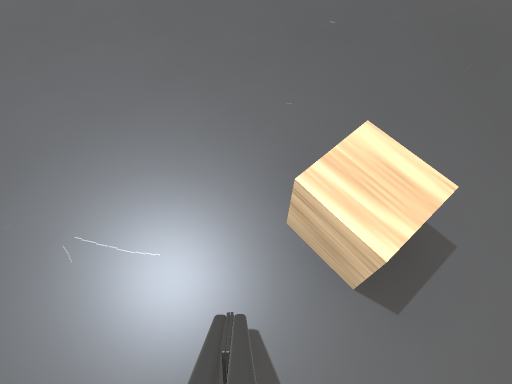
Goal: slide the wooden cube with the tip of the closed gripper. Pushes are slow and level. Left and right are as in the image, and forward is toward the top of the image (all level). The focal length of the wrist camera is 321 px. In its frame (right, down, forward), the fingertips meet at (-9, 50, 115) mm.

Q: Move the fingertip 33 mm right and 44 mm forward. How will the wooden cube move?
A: It slides, and turns clockwise by about 20° (seen from above).
